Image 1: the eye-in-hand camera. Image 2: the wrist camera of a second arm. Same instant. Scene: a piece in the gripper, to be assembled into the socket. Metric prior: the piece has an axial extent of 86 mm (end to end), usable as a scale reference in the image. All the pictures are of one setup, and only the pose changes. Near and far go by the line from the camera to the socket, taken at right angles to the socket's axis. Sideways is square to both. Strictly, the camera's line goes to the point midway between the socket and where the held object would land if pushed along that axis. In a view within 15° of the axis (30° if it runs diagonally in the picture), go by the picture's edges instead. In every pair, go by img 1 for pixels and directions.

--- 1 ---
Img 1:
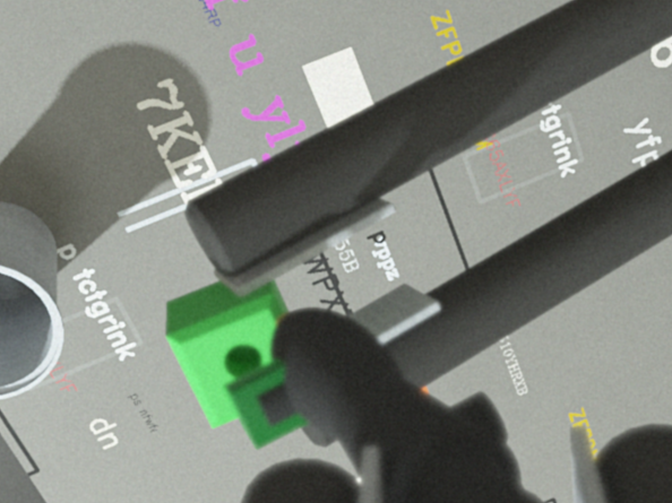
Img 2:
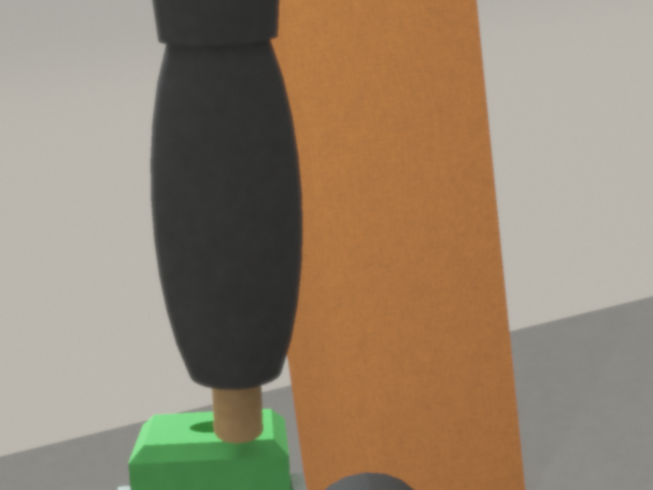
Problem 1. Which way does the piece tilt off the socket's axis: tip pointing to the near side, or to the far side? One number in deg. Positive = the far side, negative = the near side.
3
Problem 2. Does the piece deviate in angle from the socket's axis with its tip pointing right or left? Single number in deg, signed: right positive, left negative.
-10
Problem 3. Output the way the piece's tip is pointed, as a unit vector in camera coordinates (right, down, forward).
[-0.43, -0.27, 0.86]

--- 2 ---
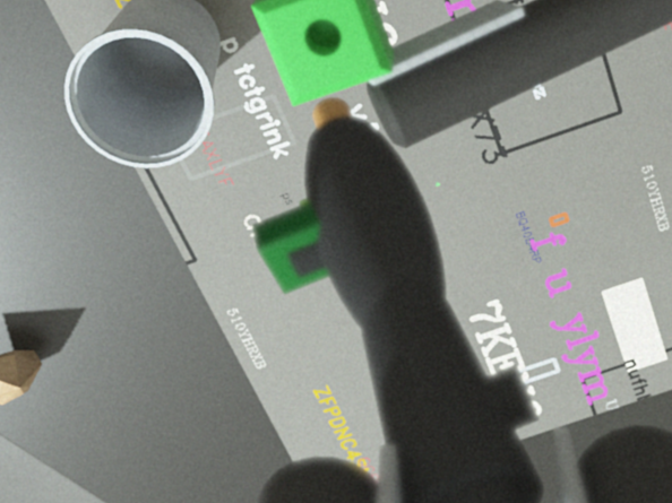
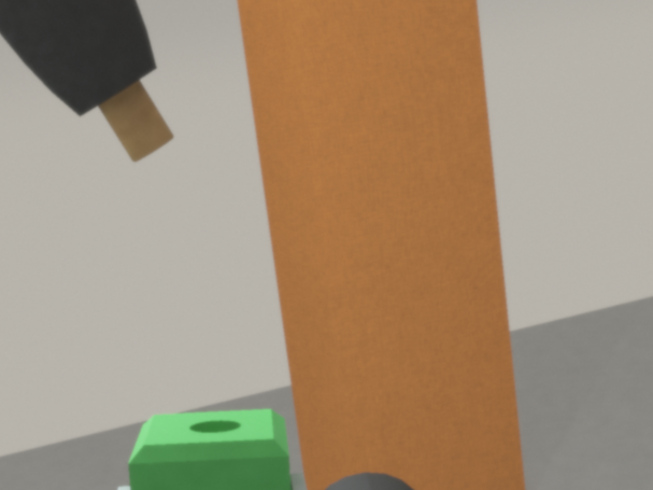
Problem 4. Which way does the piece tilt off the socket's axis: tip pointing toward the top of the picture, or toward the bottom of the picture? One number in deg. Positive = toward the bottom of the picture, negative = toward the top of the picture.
-25
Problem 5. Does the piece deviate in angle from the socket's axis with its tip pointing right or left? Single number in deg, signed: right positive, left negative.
-14
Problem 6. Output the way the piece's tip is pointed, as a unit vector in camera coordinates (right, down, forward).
[-0.32, -0.74, 0.59]

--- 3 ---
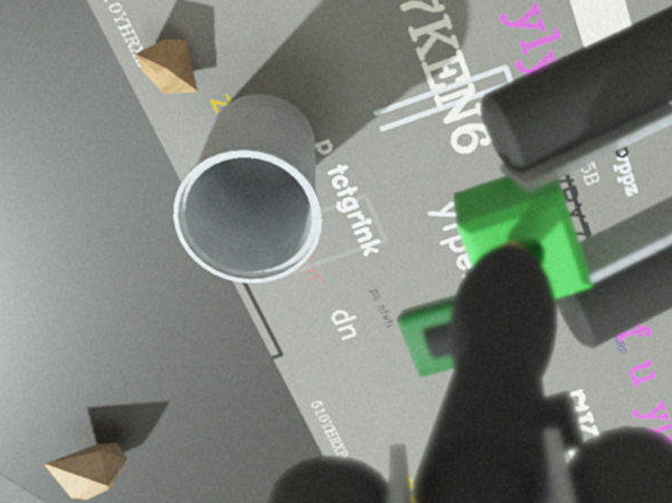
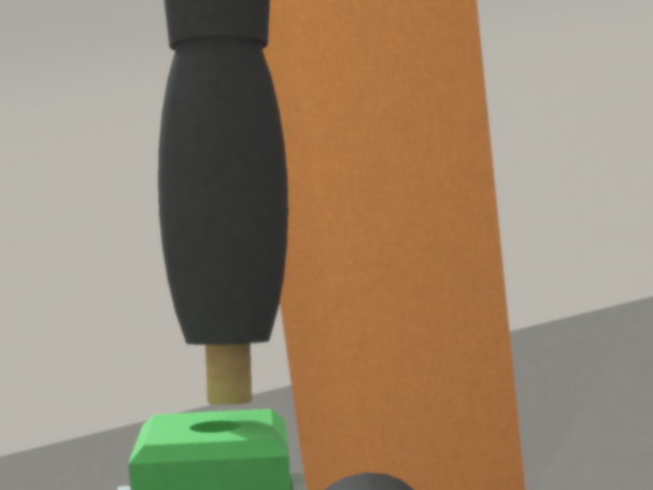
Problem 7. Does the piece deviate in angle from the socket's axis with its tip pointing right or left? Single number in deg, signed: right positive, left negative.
7
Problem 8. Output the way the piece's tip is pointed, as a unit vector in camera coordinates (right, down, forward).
[0.03, -0.44, 0.90]

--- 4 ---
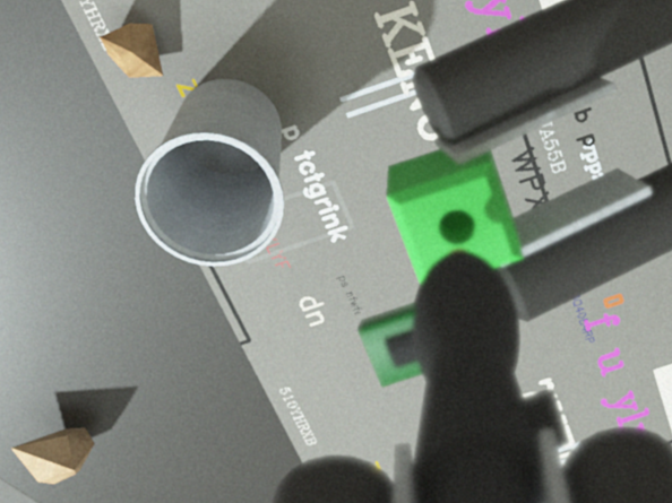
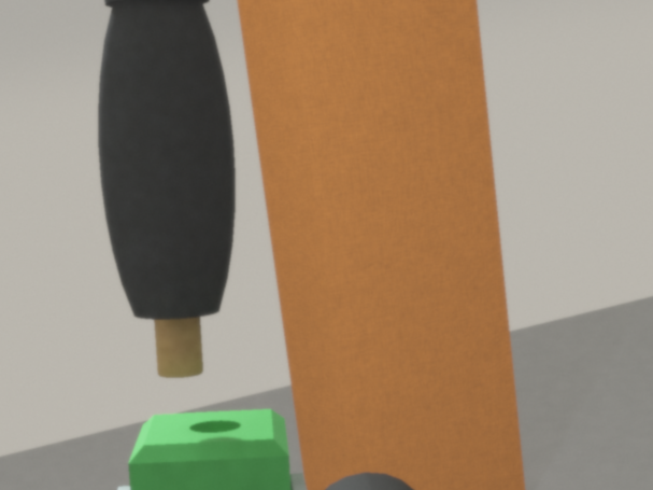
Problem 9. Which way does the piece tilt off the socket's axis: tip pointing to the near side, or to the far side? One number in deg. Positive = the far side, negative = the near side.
0
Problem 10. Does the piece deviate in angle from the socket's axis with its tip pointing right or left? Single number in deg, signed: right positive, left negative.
0
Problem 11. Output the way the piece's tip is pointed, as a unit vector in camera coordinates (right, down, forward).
[-0.09, -0.42, 0.90]

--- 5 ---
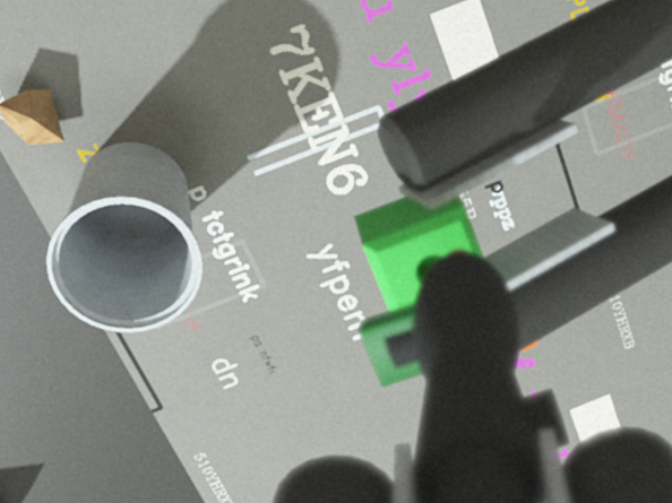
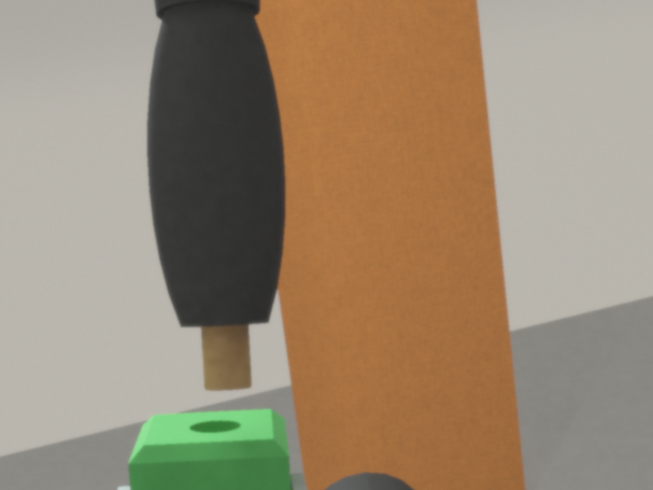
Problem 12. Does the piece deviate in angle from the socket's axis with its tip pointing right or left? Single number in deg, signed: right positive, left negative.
8
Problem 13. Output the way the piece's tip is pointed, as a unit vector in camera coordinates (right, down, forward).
[-0.09, -0.42, 0.90]
